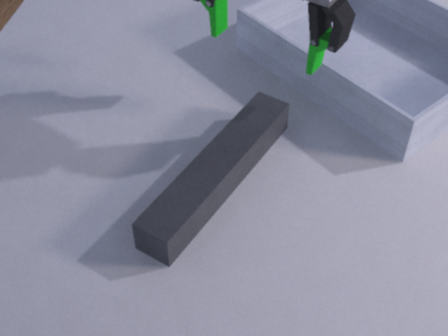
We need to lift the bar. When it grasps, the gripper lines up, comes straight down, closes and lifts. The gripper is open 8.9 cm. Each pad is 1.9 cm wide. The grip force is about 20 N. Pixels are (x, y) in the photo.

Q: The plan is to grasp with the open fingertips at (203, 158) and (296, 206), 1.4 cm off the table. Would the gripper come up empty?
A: No.
